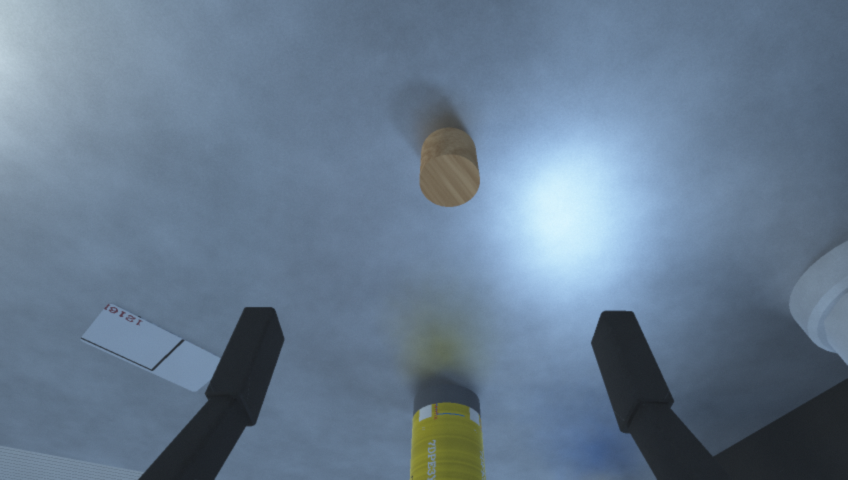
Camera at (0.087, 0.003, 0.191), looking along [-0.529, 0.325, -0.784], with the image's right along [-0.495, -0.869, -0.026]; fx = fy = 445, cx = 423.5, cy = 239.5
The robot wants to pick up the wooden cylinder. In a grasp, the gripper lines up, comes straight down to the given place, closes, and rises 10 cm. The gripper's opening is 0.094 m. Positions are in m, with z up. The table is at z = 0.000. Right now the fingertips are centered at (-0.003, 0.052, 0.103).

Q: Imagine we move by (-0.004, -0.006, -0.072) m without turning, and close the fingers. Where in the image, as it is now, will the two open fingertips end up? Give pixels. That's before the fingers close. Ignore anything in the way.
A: (343, 196) and (565, 197)

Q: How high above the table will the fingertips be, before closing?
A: 0.031 m

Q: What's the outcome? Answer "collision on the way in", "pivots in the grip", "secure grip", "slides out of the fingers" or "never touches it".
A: never touches it

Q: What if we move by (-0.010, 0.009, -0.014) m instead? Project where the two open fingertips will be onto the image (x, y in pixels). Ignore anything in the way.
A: (291, 319) and (565, 322)

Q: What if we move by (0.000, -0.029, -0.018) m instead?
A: (368, 250) and (674, 252)

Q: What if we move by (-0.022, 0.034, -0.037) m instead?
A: (277, 313) and (503, 315)

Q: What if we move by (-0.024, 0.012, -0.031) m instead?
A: (321, 308) and (561, 310)

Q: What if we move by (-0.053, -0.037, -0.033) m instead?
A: (464, 310) and (707, 312)

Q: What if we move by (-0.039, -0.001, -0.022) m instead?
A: (366, 339) and (613, 342)
